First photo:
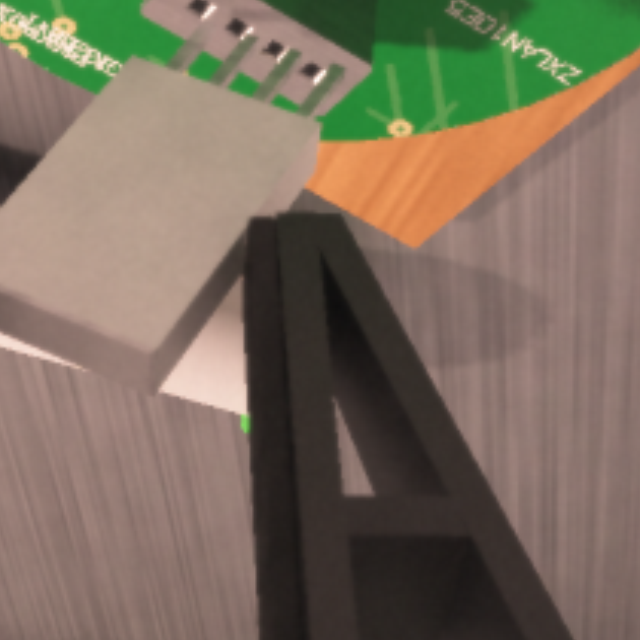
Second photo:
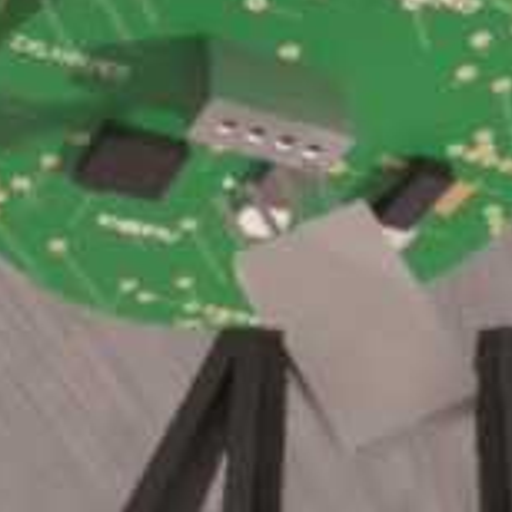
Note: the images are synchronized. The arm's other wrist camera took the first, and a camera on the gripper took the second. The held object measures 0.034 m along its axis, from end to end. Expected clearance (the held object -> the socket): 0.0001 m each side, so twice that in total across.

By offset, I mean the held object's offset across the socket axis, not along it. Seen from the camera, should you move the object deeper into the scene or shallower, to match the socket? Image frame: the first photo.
Deeper
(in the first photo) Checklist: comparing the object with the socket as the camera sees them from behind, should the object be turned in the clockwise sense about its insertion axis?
Yes
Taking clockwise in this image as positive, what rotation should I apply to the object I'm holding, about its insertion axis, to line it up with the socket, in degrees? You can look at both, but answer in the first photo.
+32°
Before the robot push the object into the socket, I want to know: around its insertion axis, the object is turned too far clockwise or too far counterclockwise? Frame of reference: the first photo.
Too far counterclockwise
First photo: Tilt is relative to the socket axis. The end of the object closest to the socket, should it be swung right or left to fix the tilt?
It should be swung left.
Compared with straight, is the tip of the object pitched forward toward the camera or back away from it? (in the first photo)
The tip is pitched back away from the camera.
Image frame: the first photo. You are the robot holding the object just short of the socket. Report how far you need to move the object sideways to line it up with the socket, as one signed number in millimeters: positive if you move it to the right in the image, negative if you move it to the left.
-1 mm
